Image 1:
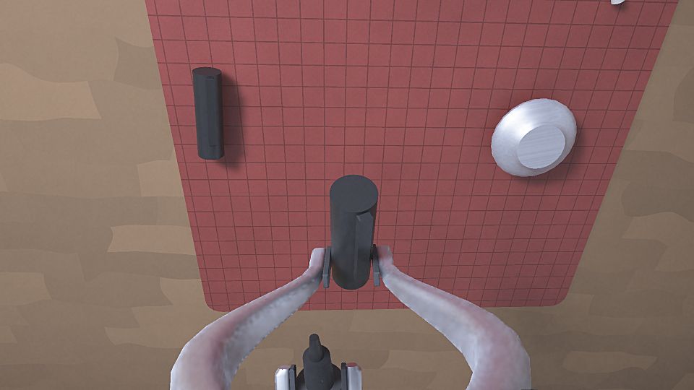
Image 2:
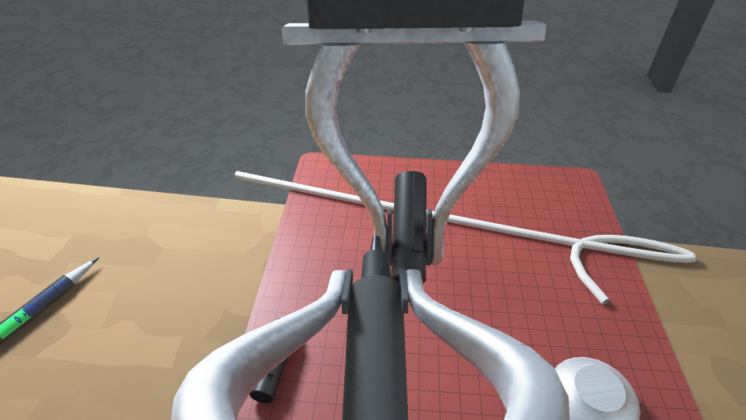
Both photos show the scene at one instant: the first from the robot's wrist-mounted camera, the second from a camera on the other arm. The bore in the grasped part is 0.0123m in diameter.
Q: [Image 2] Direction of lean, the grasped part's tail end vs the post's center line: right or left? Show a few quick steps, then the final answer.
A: Leading end at (408, 280)
50 mm back along its center line: (410, 180)
If it were straight, that would be at (404, 201)
The difference has a component of 6.4 px right
At about 2.04 px/mm, that's 6.4 / 2.04 = 3.1 mm
Its tail end leans asin(3.1 / 50) = 4° that way, so its leading end points left
Answer: right
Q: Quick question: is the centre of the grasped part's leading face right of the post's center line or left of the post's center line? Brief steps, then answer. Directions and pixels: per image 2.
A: Leading end at (408, 280), post at (376, 238)
Gap along the axis ≈ 2.5 mm
Pushed straight on, it lands at (408, 285)
Its miss has a component of 30.9 px right
Scale that way ≈ 2.47 px/mm
Offset = 30.9 / 2.47 = 12.5 mm
Answer: right
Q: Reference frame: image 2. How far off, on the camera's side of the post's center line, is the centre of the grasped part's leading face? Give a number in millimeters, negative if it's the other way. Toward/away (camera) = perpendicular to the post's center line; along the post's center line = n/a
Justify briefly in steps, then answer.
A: Image 2: leading end at (408, 280), post at (376, 238)
Image 1: leading end at (350, 272), post at (314, 337)
Let g be the gap along the axis, d the offset away from image 2's camera, and s the offset to the right in image 2
s ≈ 12.5 mm
In image 2 it looks -17.8 mm out along the axis: 0.73 g - 0.68 d + 0.03 s = -17.8
In image 1 it looks 22.0 mm out along the axis: 0.64 g + 0.75 d - 0.14 s = 22.0
Solving: g = 2.6 mm, d = 29.5 mm
Answer: -29.5
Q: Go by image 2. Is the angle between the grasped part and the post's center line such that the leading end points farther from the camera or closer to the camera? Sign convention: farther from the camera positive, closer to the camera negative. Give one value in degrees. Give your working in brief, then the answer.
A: Leading end at (408, 280)
50 mm back along its center line: (410, 180)
If it were straight, that would be at (404, 201)
The difference has a component of 24.0 px closer to the camera
At about 1.53 px/mm, that's 24.0 / 1.53 = 15.7 mm
Its tail end leans asin(15.7 / 50) = 18° that way, so its leading end points farther from the camera
Answer: 18
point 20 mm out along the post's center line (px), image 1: (308, 296)
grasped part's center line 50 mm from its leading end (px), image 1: (353, 194)
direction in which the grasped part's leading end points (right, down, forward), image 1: [-0.03, 0.63, 0.78]
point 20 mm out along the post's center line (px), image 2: (376, 203)
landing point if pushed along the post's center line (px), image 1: (351, 277)
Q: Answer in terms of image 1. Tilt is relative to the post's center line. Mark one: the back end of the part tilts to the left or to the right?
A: right
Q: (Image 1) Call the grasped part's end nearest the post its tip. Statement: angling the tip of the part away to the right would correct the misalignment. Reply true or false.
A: true
